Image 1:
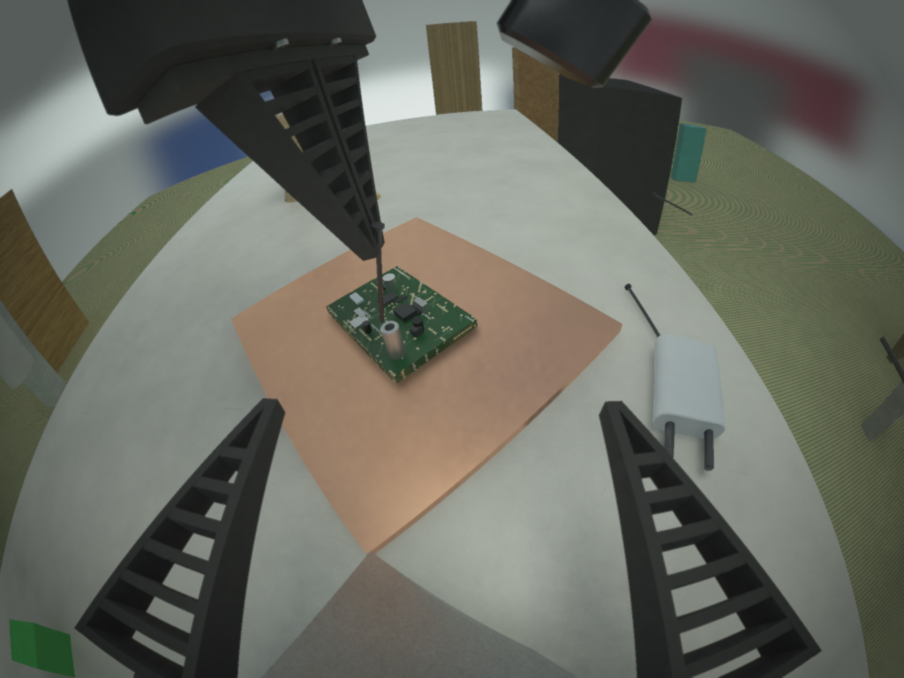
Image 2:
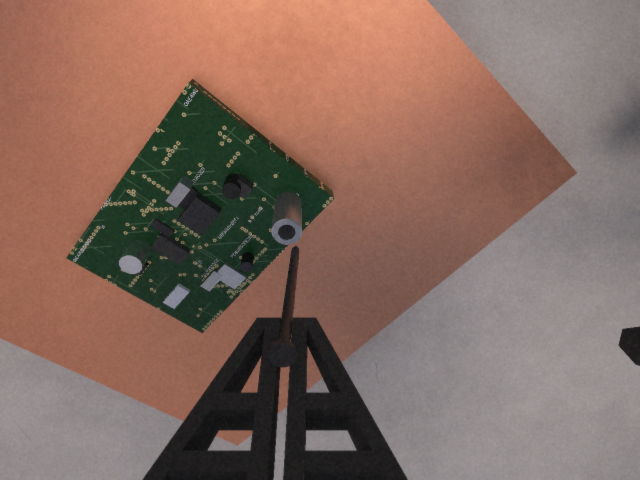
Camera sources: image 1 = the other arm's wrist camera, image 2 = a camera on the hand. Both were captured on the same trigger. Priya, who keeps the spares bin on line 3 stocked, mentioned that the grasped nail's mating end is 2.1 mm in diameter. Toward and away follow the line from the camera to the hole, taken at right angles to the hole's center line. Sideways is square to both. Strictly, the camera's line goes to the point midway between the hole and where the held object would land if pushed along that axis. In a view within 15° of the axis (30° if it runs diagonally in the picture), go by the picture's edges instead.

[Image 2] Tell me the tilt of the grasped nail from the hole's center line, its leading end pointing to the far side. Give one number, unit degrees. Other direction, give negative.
10

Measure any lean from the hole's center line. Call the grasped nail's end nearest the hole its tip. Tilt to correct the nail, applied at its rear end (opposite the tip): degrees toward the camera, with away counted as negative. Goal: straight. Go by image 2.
-10°

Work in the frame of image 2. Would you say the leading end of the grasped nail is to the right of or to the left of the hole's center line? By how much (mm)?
Right, 3 mm

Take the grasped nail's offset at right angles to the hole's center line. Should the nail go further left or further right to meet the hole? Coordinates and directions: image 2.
left

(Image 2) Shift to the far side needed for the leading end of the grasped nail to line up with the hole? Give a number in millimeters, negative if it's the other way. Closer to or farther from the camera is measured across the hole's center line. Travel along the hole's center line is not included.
-2

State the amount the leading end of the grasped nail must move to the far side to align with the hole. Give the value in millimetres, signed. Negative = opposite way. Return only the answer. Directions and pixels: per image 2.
-2

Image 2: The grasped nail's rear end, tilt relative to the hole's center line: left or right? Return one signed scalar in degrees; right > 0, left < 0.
-3

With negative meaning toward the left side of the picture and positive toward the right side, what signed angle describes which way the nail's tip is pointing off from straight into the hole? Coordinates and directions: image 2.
+3°
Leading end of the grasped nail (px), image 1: (382, 324)
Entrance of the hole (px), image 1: (389, 326)
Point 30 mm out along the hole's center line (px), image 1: (373, 269)
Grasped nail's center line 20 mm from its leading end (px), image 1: (380, 286)
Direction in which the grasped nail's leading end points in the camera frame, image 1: [-0.11, 0.70, 0.70]
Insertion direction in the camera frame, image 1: [0.08, 0.69, 0.72]
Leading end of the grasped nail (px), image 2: (296, 245)
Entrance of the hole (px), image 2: (286, 232)
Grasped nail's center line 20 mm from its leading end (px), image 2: (291, 280)
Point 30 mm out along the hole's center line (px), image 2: (283, 307)
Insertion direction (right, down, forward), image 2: [-0.04, -0.52, 0.85]
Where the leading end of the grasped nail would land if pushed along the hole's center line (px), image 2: (296, 238)
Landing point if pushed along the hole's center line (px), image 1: (384, 330)
